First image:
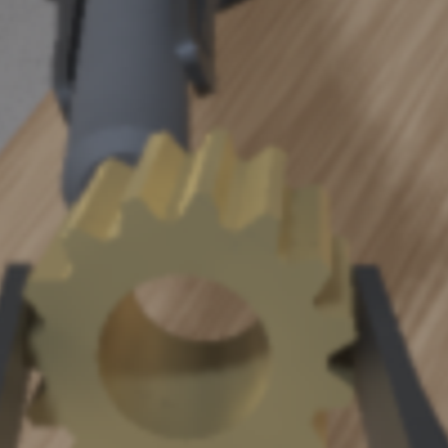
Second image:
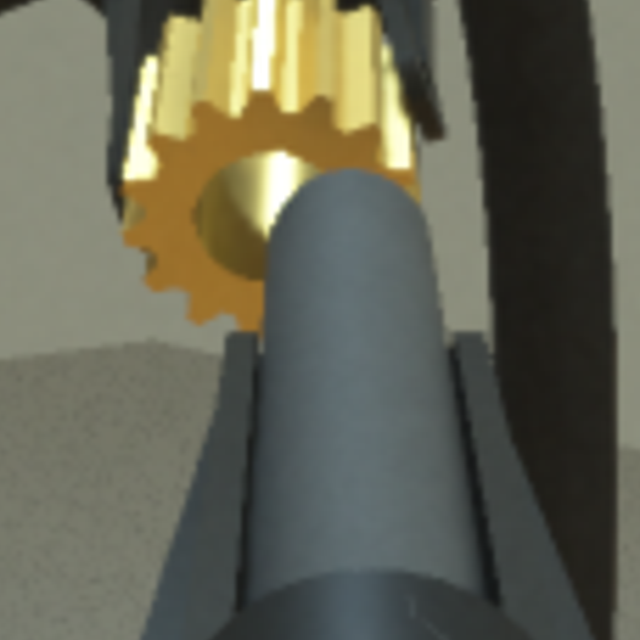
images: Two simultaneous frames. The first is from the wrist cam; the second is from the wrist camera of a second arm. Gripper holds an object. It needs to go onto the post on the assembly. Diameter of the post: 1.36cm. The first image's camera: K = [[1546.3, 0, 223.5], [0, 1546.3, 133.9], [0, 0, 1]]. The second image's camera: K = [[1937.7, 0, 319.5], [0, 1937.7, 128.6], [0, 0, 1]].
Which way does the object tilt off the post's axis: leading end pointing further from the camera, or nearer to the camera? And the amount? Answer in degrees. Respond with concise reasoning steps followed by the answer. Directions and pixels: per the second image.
Leading end at x=270, y=219
20 mm back along its center line: x=276, y=111
If it were straight, that would be at x=275, y=152
The difference has a component of 42.9 px nearer to the camera
At about 9.43 px/mm, that's 42.9 / 9.43 = 4.5 mm
Its tail end leans asin(4.5 / 20) = 13° that way, so its leading end points further from the camera
Answer: 13 deg further
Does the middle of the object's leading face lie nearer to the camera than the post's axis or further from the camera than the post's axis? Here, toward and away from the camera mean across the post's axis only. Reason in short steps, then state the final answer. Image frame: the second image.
The second image: leading end at x=270, y=219, post at x=349, y=238
The first image: leading end at x=203, y=270, post at x=125, y=194
Let g be the gap along the axis, d the offset away from the second image's camera, and s the offset to the right in the second image
s ≈ -6.9 mm
In the second image it looks 2.0 mm out along the axis: 0.35 g - 0.94 d - 0.06 s = 2.0
In the first image it looks 6.8 mm out along the axis: 0.46 g + 0.8 d + 0.39 s = 6.8
Solving: g = 14.3 mm, d = 3.6 mm
Answer: Further
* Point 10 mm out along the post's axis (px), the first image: x=122, y=241
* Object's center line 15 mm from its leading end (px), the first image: x=191, y=324
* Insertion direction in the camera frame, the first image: [-0.03, -0.42, 0.91]
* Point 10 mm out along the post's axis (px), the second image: x=347, y=199
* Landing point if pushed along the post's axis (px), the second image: x=266, y=277
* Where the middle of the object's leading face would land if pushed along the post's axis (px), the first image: x=201, y=200
